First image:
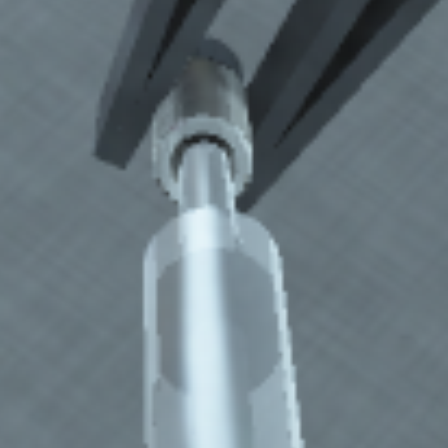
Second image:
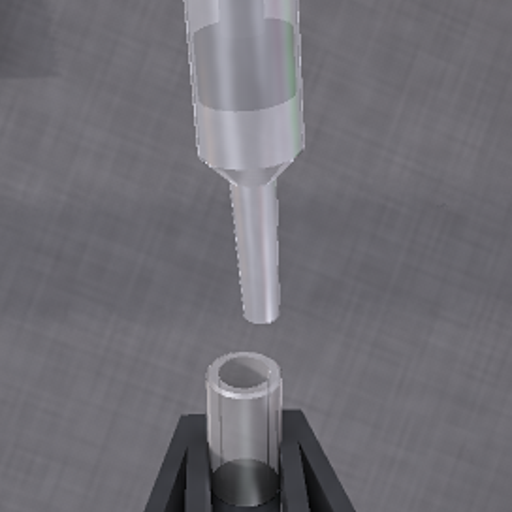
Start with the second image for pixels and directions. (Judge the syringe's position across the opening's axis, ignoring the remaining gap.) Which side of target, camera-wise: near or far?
Near.
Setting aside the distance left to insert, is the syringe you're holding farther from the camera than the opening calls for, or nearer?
Nearer
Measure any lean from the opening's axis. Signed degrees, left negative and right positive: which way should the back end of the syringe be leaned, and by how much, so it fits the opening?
+3.1°
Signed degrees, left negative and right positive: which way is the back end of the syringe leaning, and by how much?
-3.1°
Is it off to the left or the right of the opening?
right
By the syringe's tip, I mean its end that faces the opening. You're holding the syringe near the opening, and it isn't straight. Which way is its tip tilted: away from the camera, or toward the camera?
toward
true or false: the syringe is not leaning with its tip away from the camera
true
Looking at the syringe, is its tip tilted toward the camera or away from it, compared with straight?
toward
